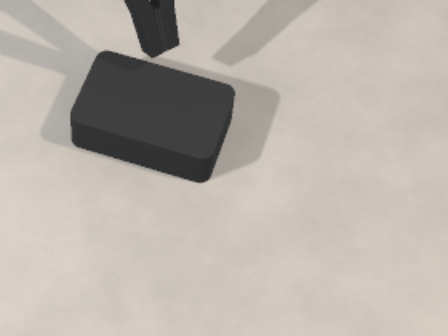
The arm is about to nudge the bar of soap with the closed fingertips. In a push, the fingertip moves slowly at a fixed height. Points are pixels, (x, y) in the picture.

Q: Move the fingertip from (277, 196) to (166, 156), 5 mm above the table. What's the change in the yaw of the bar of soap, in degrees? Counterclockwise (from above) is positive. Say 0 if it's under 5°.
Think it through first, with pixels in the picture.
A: In the picture, it goes mostly left.
The center of mass is at (152, 115). Projected to the push's height, it's at (152, 123).
The push's line passes below the center of mass.
Pushing left, below the center of mass, turns it clockwise.
Answer: -25
